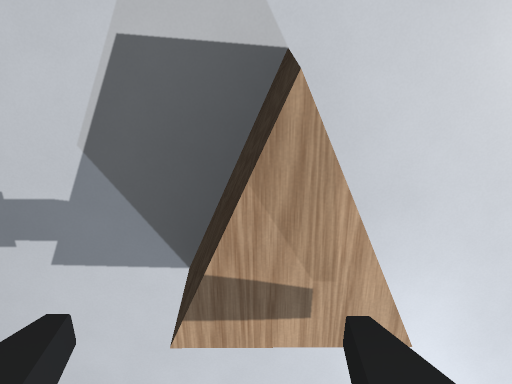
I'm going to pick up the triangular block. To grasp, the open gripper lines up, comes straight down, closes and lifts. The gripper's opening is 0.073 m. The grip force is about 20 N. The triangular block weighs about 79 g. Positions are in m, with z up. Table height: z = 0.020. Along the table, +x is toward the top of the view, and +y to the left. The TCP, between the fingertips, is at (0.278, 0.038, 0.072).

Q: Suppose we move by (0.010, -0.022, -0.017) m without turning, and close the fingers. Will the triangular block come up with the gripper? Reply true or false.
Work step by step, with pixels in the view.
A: Open fingertips: (163, 261) and (410, 262)
Their height above the table: 0.036 m
Way in: clear.
The fingers overlap it by 0.007 m from their tips.
Width at the pads: 0.055 m
Once gripped, the pads press on it about 25° from head-on.
Weight: about 79 g
Center of mass: (288, 234), 0.001 m horizontally from the middle of where it's gripped
The pads can hold that.
Answer: true
